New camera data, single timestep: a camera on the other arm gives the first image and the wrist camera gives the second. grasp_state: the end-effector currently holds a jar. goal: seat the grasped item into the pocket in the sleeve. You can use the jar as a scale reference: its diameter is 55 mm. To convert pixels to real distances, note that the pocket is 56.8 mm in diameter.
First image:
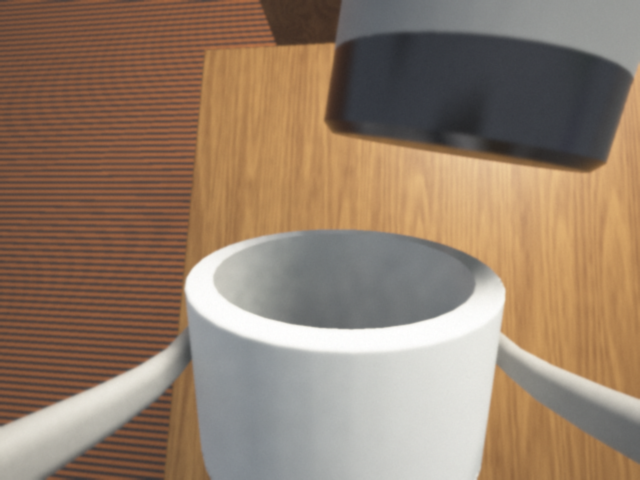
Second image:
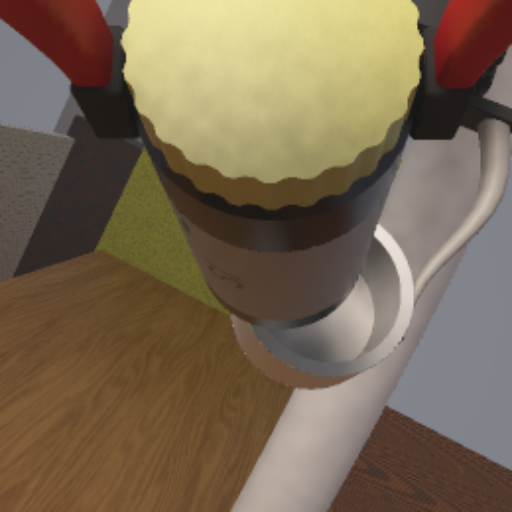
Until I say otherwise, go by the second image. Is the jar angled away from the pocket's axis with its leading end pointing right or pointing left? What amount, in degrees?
10° right

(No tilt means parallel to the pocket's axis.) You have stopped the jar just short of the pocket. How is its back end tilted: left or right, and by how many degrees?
Left, 10°

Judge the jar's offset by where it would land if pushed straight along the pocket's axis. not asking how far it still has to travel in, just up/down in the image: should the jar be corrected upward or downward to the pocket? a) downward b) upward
a

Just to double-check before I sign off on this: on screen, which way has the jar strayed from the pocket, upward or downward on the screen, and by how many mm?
Upward, 5.3 mm
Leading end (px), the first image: [450, 152]
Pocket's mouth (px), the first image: [341, 267]
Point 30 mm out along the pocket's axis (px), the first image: [344, 129]
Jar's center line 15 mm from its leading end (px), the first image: [467, 77]
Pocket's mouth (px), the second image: [329, 288]
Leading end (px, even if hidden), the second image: [281, 251]
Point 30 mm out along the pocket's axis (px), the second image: [348, 265]
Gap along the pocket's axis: 25.4 mm
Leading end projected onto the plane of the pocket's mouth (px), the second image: [271, 271]
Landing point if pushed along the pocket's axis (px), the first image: [440, 264]

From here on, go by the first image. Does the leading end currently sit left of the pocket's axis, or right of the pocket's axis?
Right

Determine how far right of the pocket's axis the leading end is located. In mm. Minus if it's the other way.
22.0
